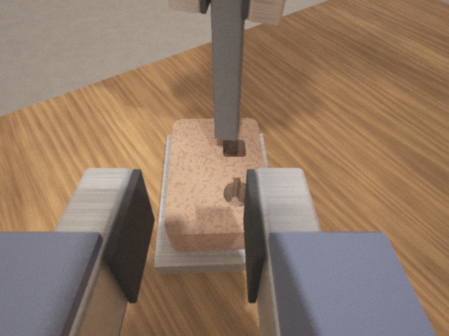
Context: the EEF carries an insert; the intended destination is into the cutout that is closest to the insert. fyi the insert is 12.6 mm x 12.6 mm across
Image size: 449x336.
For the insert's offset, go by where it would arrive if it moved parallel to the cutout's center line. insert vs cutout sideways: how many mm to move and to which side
5 mm, right

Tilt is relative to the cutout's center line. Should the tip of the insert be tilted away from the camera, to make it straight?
Yes

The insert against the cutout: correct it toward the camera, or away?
toward the camera

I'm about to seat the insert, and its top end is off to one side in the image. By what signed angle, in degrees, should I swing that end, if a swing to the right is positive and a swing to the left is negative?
2°

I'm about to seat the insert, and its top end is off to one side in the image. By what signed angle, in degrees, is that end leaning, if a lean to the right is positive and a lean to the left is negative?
-2°

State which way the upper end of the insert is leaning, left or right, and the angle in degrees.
Left, 2 degrees

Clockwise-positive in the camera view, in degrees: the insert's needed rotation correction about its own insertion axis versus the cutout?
-13°

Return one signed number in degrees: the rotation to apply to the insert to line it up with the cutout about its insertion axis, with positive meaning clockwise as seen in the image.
-13
